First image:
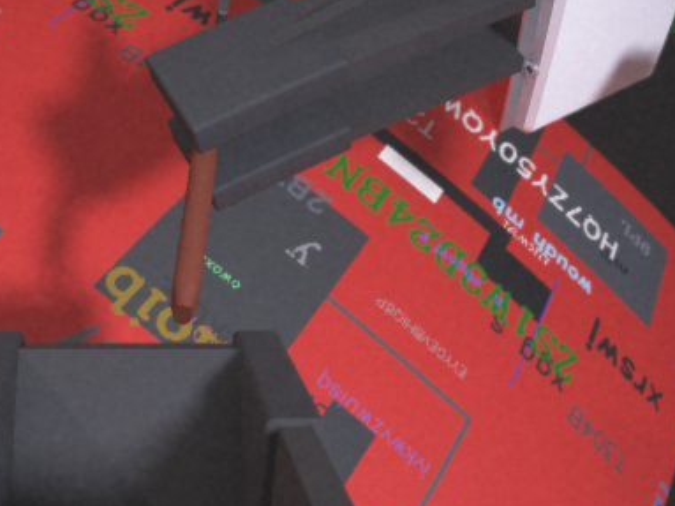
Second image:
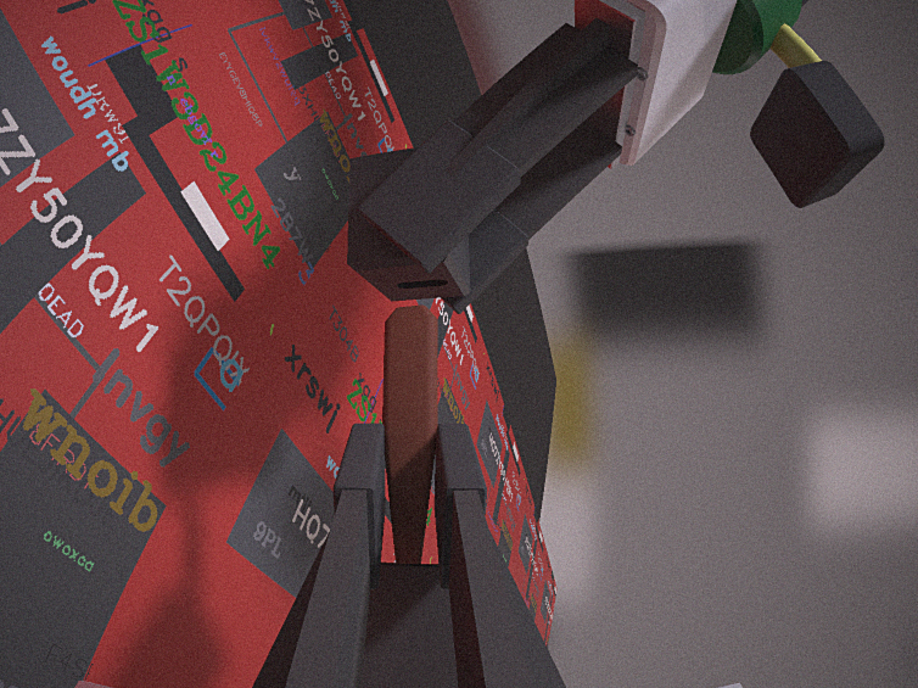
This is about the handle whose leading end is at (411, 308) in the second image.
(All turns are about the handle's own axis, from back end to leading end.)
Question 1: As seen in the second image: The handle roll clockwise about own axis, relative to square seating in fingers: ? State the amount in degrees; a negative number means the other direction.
-15

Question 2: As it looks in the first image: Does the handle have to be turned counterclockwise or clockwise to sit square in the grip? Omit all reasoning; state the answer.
counterclockwise

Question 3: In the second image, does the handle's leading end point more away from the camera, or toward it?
away

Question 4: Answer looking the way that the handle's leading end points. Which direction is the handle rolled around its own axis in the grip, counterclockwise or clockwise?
counterclockwise

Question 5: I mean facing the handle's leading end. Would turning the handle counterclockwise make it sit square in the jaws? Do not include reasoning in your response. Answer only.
yes
